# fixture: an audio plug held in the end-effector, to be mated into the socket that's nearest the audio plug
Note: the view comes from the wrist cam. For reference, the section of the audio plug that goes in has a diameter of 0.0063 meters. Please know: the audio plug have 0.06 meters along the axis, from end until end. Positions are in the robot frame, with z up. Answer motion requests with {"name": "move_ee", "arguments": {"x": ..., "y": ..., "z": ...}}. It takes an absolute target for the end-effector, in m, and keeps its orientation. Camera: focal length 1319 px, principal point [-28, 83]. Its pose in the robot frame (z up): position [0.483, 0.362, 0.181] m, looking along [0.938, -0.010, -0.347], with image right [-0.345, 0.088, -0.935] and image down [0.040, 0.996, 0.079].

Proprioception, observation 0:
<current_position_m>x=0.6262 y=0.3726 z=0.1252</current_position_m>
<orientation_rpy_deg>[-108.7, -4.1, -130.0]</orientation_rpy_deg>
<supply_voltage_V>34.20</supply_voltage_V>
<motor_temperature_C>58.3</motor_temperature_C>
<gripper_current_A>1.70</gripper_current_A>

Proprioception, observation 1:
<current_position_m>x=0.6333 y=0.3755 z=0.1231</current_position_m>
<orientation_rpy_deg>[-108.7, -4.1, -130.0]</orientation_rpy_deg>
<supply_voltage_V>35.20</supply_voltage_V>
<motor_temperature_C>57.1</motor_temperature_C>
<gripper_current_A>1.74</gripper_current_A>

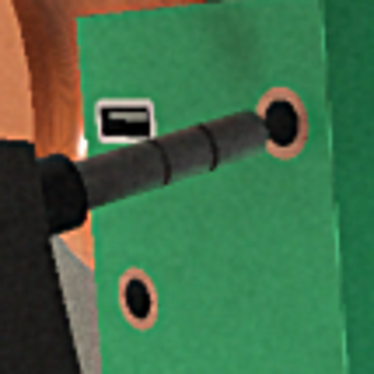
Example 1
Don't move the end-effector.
{"name": "move_ee", "arguments": {"x": 0.6333, "y": 0.3755, "z": 0.1231}}
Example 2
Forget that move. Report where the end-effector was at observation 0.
x=0.6262 y=0.3726 z=0.1252
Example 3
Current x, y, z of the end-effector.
x=0.6333 y=0.3755 z=0.1231
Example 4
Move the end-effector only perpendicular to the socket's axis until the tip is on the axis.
{"name": "move_ee", "arguments": {"x": 0.6337, "y": 0.3749, "z": 0.1232}}
